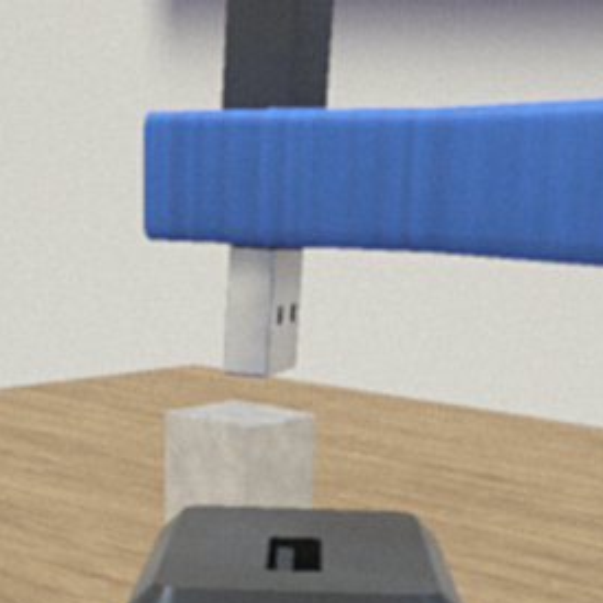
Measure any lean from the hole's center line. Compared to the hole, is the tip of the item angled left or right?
Left.

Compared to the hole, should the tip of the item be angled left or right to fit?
Right.

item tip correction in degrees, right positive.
2

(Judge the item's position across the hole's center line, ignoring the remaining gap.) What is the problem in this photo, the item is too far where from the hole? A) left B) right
A

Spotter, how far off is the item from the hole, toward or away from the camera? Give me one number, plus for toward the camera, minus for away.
-11 mm

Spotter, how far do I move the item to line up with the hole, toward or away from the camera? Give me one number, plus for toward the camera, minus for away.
+11 mm
